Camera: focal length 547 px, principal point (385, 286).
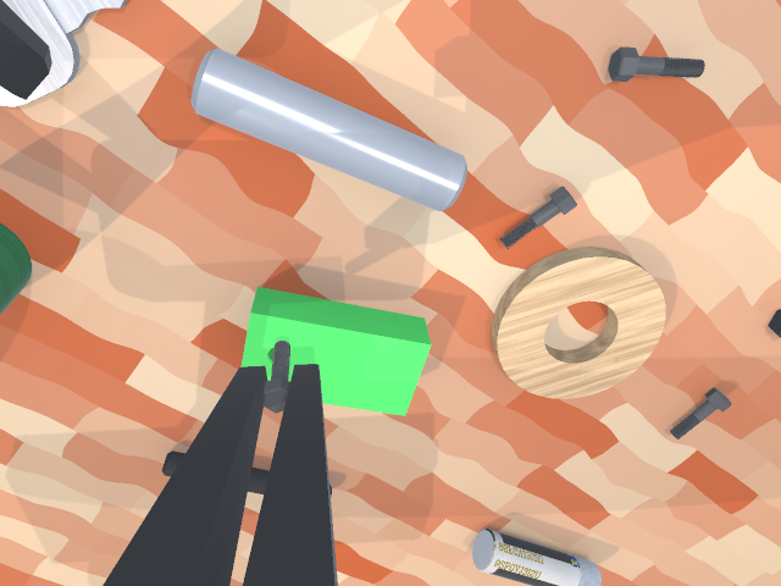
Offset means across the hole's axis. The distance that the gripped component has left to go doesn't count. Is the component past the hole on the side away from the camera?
No
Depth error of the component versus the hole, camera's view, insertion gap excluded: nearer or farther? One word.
nearer
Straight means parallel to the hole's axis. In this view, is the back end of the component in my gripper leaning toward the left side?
No
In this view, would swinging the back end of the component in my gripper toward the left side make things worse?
No
